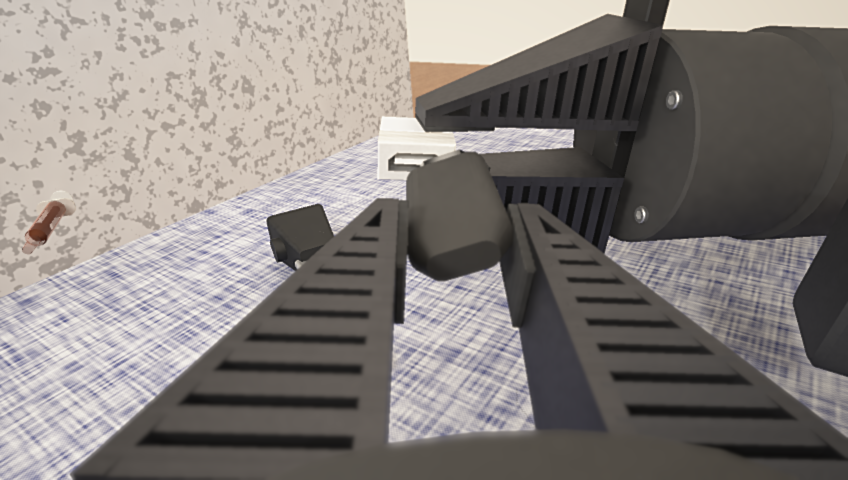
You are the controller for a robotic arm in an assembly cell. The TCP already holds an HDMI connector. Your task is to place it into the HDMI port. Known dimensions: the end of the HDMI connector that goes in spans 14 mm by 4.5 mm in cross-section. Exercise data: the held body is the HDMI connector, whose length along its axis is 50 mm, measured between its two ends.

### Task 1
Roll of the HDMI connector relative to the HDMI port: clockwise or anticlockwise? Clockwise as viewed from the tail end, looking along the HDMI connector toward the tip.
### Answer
Anticlockwise
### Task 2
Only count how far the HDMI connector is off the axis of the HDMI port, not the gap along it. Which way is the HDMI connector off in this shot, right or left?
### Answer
It's off to the right.
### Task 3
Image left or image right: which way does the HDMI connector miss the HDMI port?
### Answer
Image right
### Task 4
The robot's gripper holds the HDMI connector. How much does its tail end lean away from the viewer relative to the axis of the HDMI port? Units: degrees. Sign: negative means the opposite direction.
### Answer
-1
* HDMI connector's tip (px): (443, 162)
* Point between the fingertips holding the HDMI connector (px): (455, 229)
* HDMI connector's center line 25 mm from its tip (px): (451, 202)
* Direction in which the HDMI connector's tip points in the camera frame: [-0.04, -0.47, 0.88]
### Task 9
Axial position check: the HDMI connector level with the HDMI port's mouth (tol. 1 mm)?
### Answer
Yes
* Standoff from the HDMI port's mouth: 0 mm
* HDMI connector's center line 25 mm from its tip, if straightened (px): (450, 203)
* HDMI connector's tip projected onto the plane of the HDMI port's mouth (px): (443, 162)
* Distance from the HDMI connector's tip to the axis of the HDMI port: 7 mm
